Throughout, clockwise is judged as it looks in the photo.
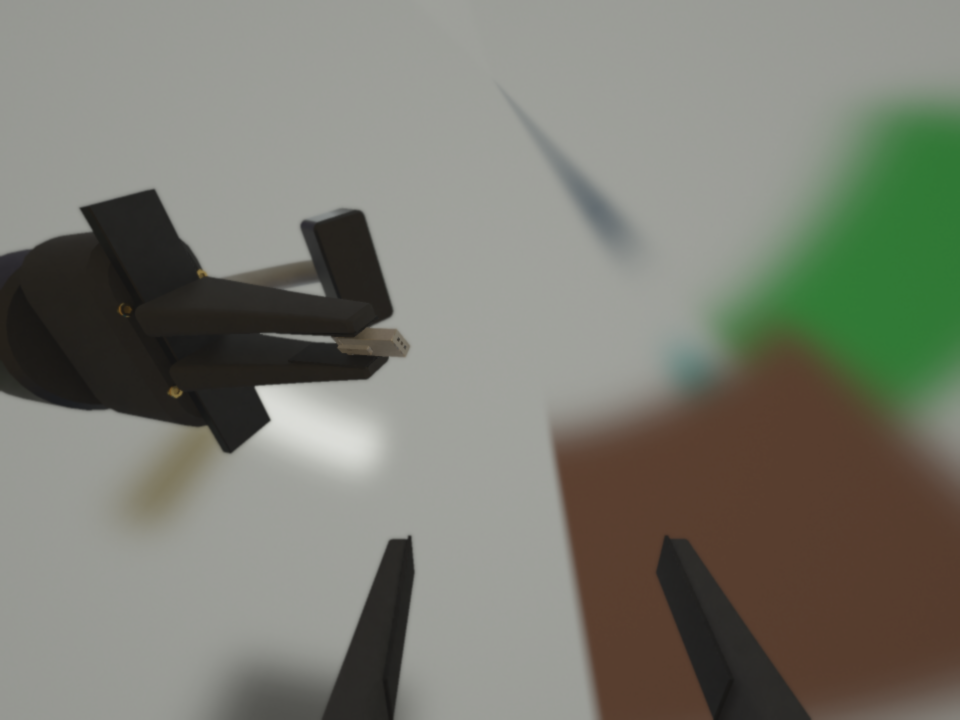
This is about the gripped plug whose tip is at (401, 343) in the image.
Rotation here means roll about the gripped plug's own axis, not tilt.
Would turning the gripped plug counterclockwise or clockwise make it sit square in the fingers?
clockwise

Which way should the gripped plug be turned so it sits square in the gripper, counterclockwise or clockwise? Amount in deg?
clockwise, 26°
